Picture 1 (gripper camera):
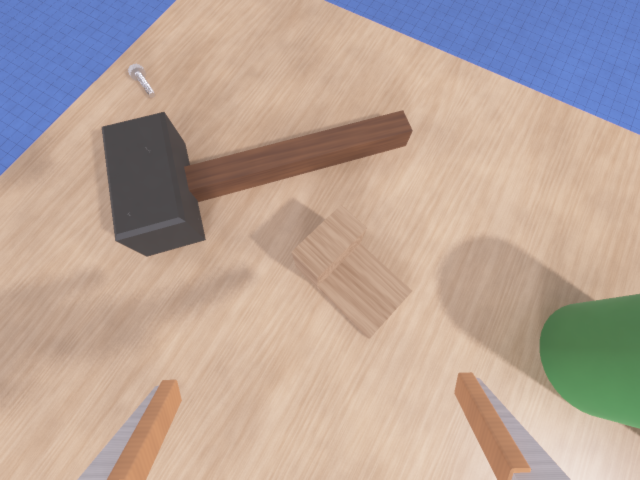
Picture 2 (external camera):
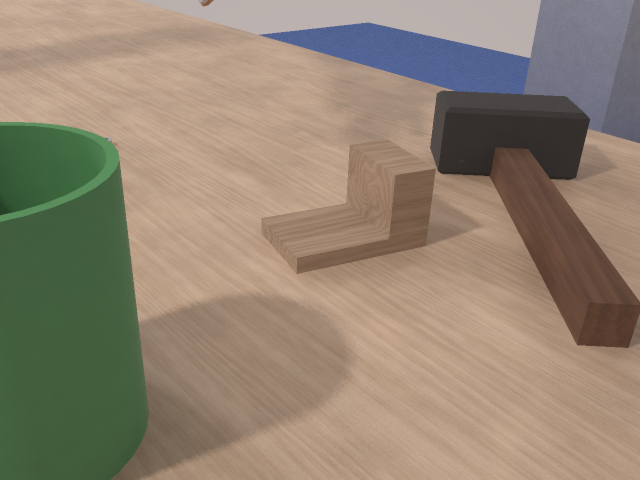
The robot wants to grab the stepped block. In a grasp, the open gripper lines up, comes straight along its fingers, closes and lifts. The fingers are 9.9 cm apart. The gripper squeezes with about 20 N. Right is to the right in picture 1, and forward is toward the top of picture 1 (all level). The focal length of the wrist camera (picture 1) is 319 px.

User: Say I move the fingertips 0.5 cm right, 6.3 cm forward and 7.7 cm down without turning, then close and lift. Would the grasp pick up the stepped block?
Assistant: No

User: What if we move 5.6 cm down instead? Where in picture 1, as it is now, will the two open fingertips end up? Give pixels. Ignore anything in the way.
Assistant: [224, 374] and [411, 370]

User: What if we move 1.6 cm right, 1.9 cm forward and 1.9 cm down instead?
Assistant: [240, 335] and [467, 330]

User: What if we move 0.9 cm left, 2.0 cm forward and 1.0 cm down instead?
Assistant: [174, 331] and [417, 325]

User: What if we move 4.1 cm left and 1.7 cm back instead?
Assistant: [53, 444] and [343, 436]

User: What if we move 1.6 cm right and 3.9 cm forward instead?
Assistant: [234, 281] and [483, 276]

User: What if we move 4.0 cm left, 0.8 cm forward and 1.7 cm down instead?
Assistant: [103, 362] and [341, 356]

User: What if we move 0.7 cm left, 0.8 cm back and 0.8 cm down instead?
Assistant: [165, 411] and [430, 404]

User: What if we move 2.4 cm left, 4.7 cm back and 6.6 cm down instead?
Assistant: [174, 471] and [368, 466]
